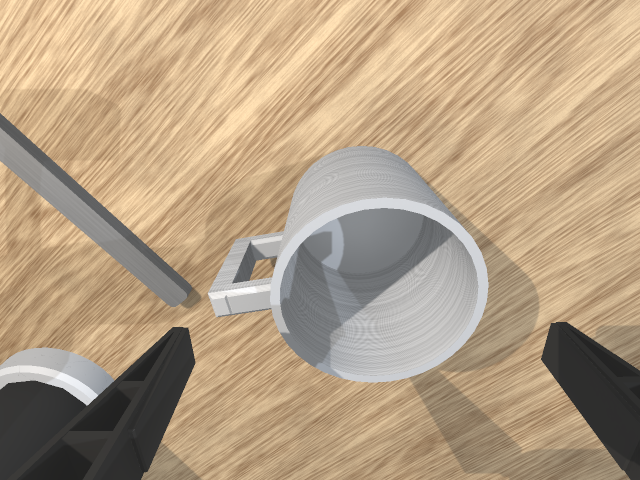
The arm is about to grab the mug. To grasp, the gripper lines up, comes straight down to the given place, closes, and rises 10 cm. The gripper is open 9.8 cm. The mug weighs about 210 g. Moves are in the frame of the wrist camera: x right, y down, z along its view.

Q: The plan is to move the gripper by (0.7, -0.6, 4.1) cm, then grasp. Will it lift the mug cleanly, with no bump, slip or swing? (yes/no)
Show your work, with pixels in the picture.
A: Open fingertips: (244, 300) and (499, 296)
Their height above the table: 7.9 cm
Way in: clear.
The fingers overlap it by 0.8 cm from their tips.
Width at the pads: 7.6 cm
Once gripped, the pads press on it head-on.
Weight: about 210 g
Center of mass: (352, 244), 1.0 cm horizontally from the middle of where it's gripped
The pads can hold that.
Answer: yes
